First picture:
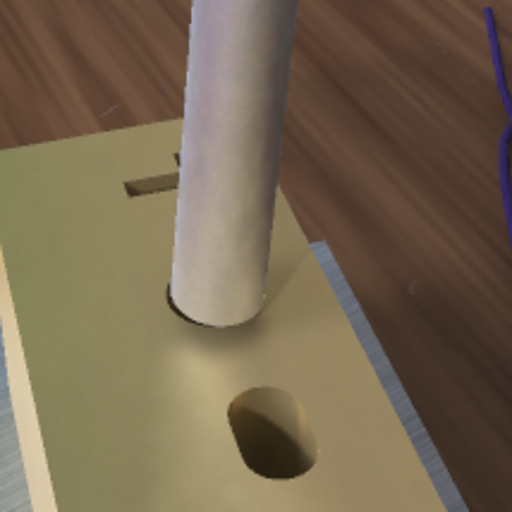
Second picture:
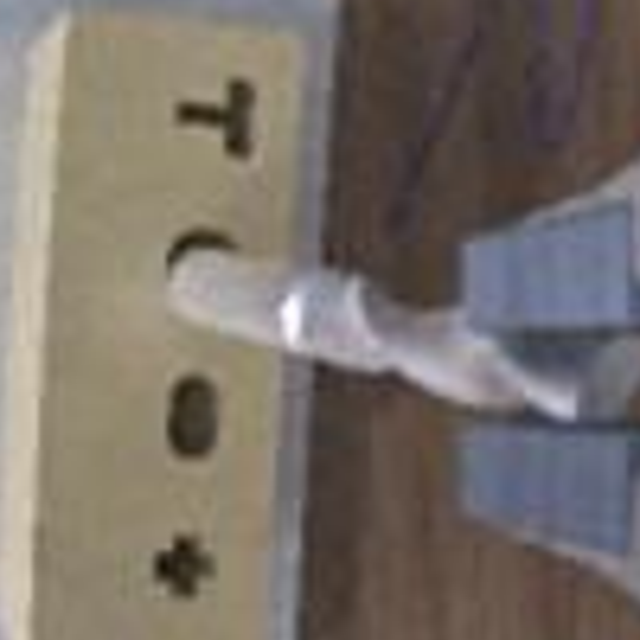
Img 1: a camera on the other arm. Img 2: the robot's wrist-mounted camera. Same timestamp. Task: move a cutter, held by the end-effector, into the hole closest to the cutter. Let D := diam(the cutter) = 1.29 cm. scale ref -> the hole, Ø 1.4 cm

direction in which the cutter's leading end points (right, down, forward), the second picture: [-0.43, -0.16, 0.89]

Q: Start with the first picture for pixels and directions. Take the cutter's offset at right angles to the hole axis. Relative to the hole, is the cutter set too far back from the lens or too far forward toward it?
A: Too far forward toward the lens, 3 mm.

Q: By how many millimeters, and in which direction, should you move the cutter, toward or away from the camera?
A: 3 mm away from the camera
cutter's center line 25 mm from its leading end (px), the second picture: [252, 296]
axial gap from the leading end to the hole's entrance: 2 mm
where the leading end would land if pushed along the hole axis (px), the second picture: [198, 284]
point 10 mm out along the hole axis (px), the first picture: [213, 234]
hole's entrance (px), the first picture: [215, 292]

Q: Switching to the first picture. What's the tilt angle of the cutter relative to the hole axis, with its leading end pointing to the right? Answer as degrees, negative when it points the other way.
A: -6

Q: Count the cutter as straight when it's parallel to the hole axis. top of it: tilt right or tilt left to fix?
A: left
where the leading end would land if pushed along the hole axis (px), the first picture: [217, 308]

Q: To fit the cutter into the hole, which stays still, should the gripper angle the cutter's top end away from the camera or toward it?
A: Angle the top end 2 degrees away from the camera.

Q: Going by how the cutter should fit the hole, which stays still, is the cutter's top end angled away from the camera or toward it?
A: The top end is angled 2 degrees toward the camera.
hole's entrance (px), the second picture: [203, 266]
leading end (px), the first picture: [217, 299]
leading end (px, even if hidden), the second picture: [201, 284]
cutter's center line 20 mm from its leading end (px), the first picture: [227, 183]

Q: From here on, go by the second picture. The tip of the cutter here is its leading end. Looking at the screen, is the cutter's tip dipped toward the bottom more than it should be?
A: No

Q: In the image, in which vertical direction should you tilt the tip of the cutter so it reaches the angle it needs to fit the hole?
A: Down
